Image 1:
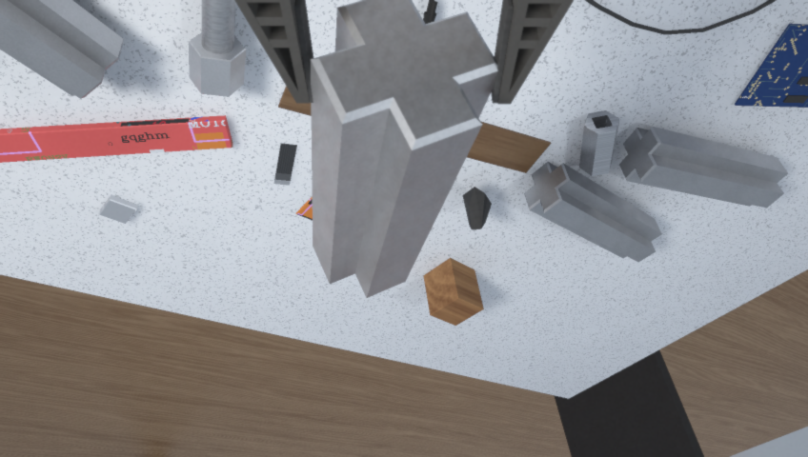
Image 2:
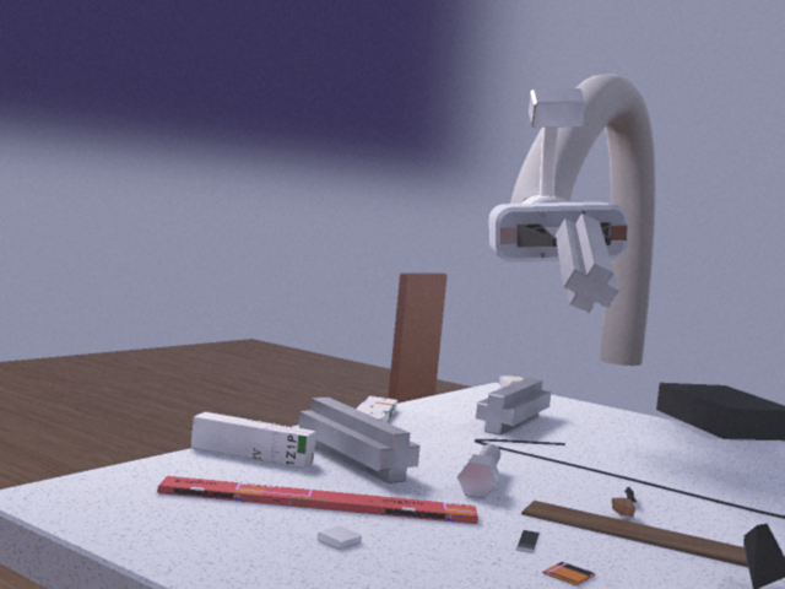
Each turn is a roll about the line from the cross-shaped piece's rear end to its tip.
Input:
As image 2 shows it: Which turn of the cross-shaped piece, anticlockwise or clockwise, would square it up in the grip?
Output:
Anticlockwise
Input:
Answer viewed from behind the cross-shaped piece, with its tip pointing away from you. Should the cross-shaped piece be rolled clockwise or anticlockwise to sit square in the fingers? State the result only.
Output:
Clockwise
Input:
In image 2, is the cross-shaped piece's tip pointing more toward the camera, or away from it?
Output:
Toward
